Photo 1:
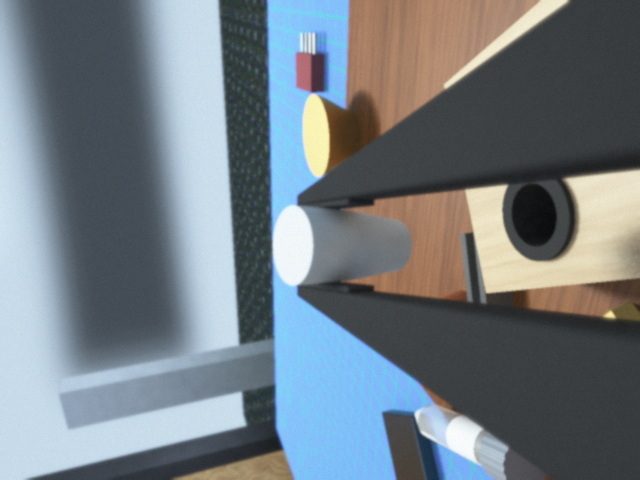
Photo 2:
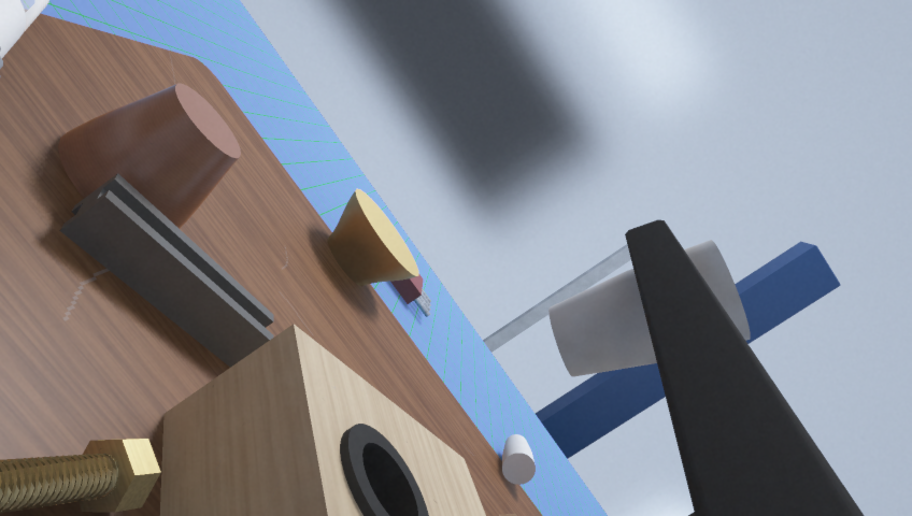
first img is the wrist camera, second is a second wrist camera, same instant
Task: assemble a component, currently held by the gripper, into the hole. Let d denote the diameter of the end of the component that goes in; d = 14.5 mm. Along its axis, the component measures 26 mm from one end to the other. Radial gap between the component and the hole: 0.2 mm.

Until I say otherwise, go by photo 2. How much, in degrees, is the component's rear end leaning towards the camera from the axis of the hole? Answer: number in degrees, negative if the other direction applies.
+5.5
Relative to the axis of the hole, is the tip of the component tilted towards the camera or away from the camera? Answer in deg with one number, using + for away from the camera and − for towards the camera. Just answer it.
+5.5
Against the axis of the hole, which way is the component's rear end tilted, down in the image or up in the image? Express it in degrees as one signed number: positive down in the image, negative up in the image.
+15.6
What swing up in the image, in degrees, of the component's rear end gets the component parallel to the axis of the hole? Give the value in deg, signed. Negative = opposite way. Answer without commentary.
+15.6
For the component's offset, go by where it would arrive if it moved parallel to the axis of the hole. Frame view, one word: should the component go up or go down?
down
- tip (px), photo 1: (394, 245)
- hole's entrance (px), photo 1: (532, 215)
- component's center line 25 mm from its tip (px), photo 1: (296, 245)
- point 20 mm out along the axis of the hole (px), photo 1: (460, 224)
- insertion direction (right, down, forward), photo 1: [0.94, -0.13, 0.31]
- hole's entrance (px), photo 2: (391, 484)
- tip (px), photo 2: (561, 341)
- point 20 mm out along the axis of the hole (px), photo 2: (494, 417)
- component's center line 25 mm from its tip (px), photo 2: (722, 291)
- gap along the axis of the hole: 0.0354 m
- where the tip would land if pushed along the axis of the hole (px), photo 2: (378, 461)
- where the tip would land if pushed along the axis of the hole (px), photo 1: (525, 226)
